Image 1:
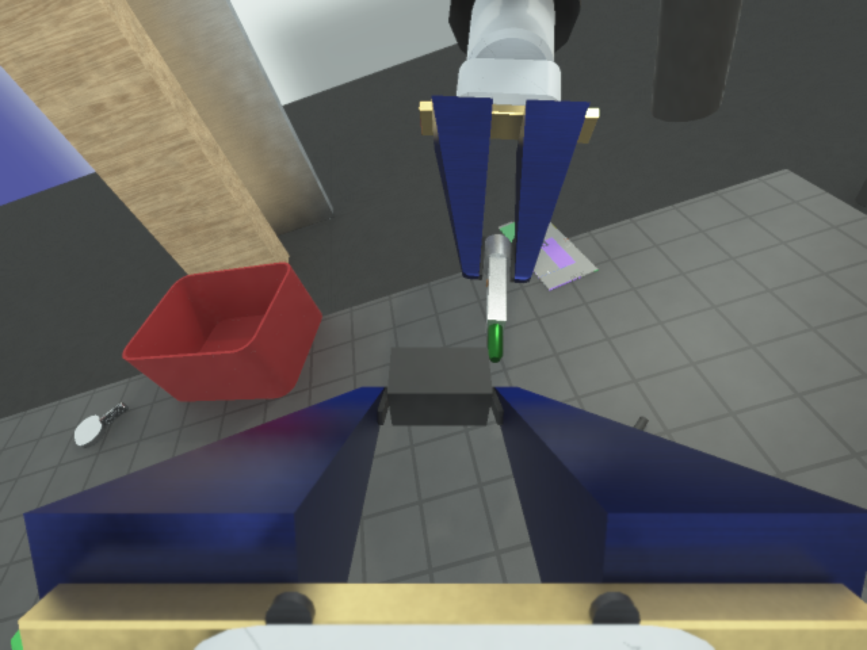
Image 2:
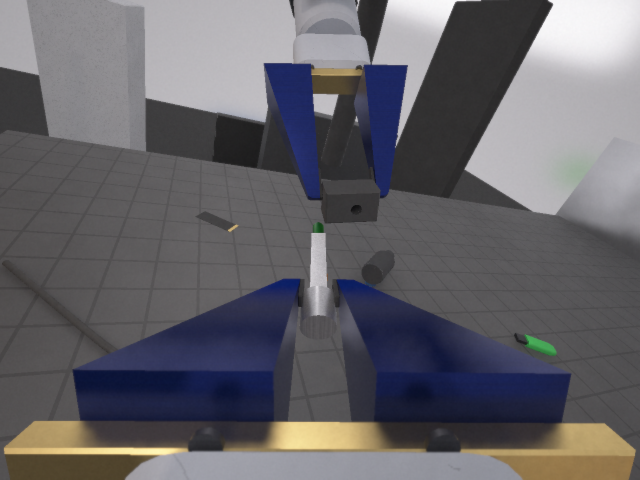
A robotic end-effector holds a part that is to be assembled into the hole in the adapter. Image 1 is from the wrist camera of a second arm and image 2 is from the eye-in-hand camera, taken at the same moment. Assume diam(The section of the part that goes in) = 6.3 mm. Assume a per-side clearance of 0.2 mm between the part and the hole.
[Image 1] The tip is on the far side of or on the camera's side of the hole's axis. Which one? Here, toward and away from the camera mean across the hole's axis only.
Far side

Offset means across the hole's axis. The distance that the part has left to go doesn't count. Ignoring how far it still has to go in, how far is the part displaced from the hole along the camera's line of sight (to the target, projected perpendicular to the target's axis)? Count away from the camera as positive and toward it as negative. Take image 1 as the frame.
+7 mm

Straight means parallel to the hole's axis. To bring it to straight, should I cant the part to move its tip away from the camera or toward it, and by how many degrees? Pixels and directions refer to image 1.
Tip away from the camera, 4°

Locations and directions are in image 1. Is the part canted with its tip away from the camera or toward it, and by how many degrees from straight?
Tip toward the camera, 4°

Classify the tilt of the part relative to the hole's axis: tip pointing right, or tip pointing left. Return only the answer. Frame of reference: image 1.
Left

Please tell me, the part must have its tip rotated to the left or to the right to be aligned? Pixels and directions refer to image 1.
To the right.
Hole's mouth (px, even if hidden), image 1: (432, 365)
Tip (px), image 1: (495, 360)
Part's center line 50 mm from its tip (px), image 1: (496, 276)
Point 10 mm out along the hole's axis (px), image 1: (432, 343)
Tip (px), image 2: (318, 224)
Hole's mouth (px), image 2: (356, 210)
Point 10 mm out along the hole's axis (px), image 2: (360, 217)
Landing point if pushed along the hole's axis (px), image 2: (317, 219)
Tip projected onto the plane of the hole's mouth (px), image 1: (496, 373)
